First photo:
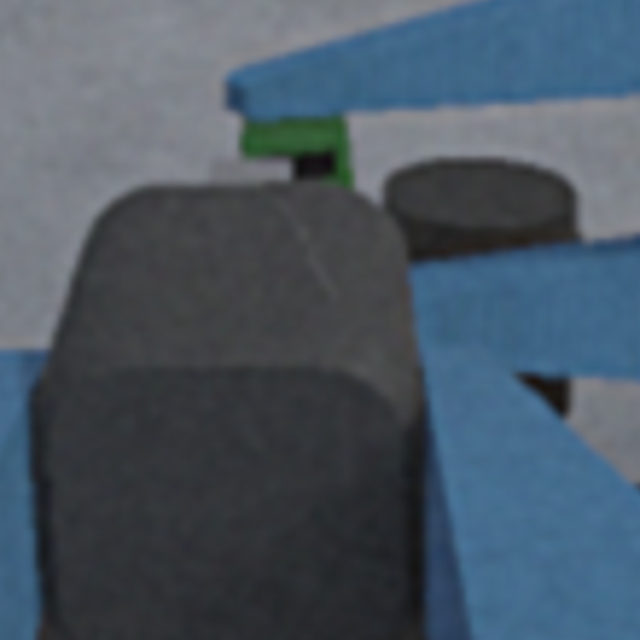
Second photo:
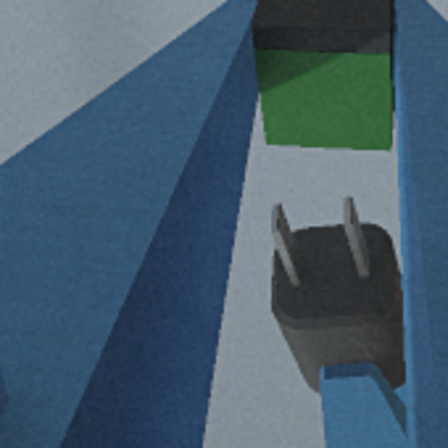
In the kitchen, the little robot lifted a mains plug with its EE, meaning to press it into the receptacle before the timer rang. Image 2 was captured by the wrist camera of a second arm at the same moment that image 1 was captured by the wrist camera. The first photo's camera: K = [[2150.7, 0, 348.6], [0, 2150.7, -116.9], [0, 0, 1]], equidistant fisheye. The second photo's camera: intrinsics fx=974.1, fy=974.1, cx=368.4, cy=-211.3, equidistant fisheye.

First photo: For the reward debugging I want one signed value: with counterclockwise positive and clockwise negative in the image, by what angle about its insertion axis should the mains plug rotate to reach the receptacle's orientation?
6°

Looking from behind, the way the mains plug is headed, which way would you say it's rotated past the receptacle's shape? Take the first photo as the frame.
Clockwise.

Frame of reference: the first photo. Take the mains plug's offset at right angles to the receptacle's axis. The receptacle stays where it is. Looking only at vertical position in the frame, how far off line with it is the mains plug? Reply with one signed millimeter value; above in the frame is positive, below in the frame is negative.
+4.9 mm

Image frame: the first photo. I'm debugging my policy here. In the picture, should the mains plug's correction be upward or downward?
Downward

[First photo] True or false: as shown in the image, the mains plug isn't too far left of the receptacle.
False

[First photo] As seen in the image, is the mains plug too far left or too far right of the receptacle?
Too far left

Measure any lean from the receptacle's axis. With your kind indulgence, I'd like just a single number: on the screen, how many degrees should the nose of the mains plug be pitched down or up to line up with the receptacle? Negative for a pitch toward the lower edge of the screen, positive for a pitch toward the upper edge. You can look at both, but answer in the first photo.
-8°

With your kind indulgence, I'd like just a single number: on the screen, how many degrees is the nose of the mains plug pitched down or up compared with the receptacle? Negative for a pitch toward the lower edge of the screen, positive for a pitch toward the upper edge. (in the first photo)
+8°

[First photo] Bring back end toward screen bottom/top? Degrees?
Toward screen top, 8°
